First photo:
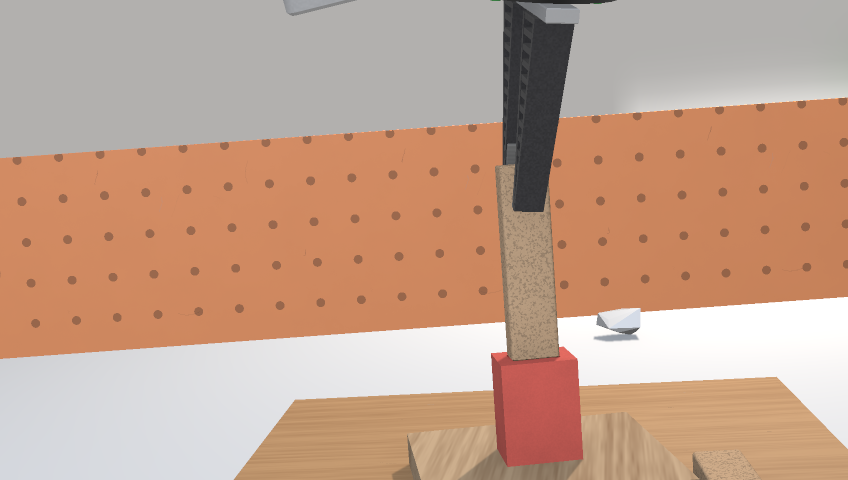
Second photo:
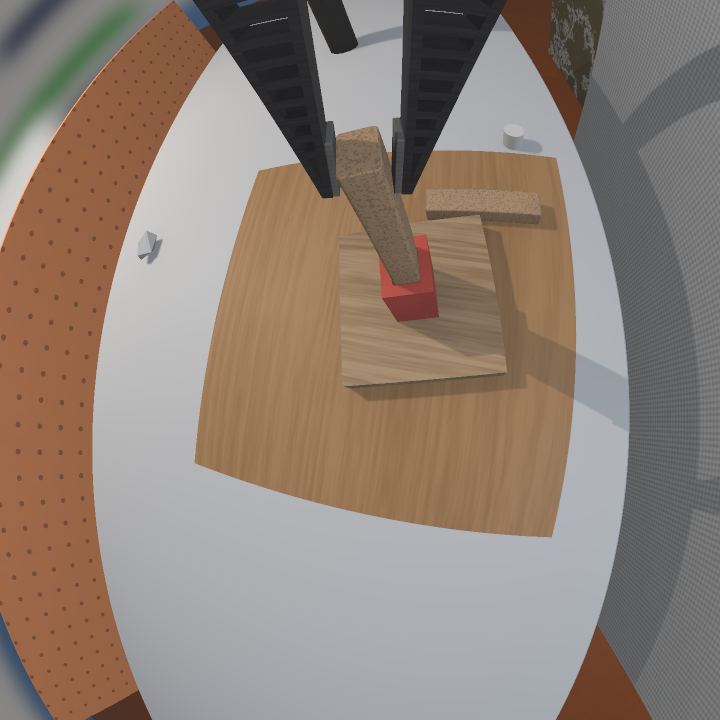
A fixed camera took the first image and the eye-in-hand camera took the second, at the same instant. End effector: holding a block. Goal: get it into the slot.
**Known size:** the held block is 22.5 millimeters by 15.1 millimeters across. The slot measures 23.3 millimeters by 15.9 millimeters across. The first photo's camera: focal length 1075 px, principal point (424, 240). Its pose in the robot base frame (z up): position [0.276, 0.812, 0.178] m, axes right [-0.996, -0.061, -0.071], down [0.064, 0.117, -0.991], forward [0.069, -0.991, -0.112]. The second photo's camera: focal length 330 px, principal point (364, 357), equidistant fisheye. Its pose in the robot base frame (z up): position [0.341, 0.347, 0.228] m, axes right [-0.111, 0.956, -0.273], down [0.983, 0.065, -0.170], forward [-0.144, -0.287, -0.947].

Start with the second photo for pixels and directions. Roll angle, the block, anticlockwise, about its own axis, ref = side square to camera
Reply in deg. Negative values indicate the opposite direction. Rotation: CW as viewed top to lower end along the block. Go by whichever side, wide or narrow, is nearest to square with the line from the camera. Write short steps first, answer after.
Across its lower end, its midline runs from (392, 266) to (417, 263)
Square to the camera, that would run from (393, 269) to (416, 260)
So it's rolled about 13° clockwise
So: -13
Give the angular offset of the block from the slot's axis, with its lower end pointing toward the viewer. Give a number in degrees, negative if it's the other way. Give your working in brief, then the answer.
Lower end at (405, 265)
50 mm back along its center line: (385, 214)
If it were straight, that would be at (385, 214)
The difference has a component of 0.2 px toward the viewer
At about 1.89 px/mm, that's 0.2 / 1.89 = 0.1 mm
Its top leans asin(0.1 / 50) = 0° that way
So: 0
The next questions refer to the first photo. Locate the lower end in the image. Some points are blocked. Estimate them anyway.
(533, 355)
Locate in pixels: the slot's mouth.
(533, 356)
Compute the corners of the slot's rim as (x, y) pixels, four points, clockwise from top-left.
(505, 354), (553, 350), (561, 357), (511, 362)
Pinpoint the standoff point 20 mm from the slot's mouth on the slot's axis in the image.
(530, 314)
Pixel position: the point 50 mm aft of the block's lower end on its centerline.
(526, 250)
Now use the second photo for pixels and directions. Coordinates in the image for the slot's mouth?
(404, 265)
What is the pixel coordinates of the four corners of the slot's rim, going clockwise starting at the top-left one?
(389, 249), (416, 245), (421, 282), (392, 286)
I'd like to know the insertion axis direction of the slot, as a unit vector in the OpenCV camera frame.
[0.27, 0.17, 0.95]
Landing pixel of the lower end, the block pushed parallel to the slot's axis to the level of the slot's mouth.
(405, 265)
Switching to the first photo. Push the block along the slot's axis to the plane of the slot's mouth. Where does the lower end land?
(533, 356)
